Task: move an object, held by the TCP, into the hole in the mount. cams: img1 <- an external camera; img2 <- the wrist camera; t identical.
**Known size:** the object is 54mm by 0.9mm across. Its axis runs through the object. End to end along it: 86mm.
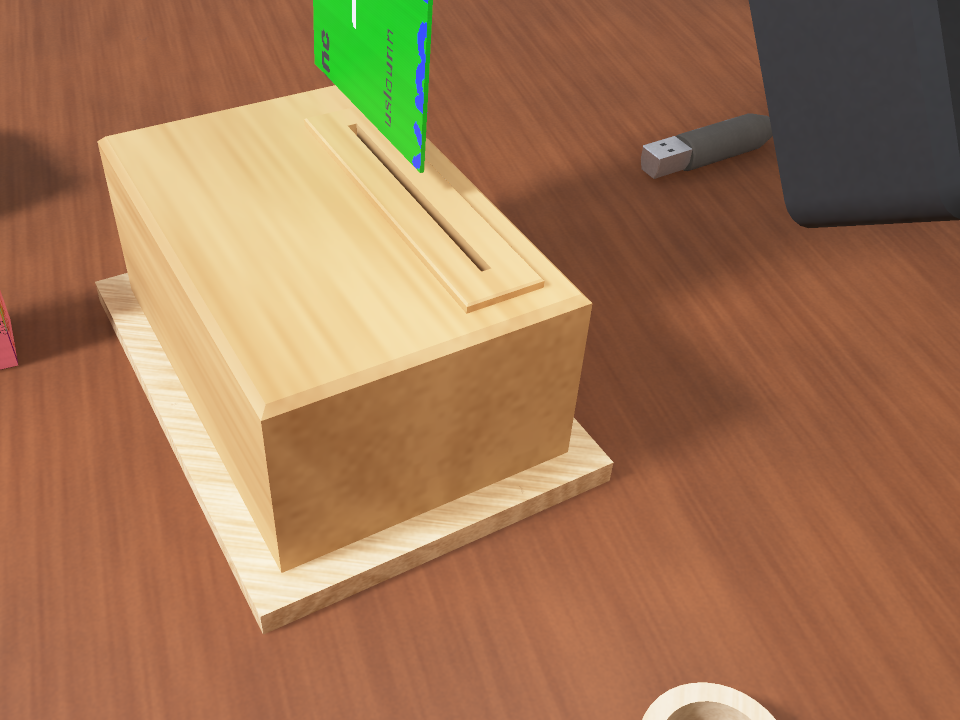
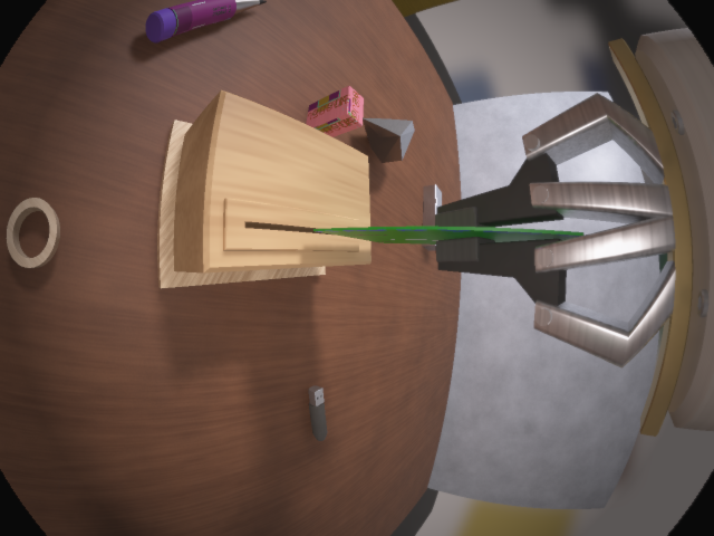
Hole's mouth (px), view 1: (413, 191)
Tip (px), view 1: (364, 114)
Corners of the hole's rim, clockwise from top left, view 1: (347, 126), (357, 124), (490, 267), (480, 270)
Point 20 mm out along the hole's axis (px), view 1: (414, 97)
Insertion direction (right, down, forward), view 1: [-0.05, 0.73, 0.68]
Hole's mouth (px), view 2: (307, 229)
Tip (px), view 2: (353, 237)
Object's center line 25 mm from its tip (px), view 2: (405, 237)
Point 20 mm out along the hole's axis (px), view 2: (349, 224)
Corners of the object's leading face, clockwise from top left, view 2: (315, 229), (379, 241), (379, 242), (315, 231)
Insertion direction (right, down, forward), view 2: [-0.81, 0.00, 0.58]
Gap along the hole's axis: 3.4 mm
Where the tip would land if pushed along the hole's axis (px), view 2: (347, 237)
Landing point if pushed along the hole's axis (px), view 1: (365, 128)
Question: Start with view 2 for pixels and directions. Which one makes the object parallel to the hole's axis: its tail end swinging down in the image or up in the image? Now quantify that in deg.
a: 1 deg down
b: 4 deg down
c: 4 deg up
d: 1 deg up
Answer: c
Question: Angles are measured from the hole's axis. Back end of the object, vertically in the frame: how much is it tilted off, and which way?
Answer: 4°, down
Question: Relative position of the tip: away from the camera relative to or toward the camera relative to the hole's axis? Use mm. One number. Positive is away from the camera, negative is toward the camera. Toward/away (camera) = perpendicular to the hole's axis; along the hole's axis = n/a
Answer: 24.4
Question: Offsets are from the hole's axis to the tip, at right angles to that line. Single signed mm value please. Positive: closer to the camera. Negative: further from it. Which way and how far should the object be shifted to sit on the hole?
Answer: 24.4
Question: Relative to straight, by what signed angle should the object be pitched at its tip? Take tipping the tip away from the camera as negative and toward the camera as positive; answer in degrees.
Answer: -3°
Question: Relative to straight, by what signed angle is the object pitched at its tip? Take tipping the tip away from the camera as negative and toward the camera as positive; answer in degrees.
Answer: +3°
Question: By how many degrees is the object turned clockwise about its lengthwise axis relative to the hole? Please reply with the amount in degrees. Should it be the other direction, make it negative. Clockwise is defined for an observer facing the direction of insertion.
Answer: 2
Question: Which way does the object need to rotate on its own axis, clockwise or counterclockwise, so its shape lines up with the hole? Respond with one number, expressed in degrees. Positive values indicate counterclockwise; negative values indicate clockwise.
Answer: 2
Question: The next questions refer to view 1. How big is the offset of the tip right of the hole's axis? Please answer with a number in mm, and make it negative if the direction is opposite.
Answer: -9.6
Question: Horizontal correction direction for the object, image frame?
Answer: right
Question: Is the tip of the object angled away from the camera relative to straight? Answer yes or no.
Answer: no
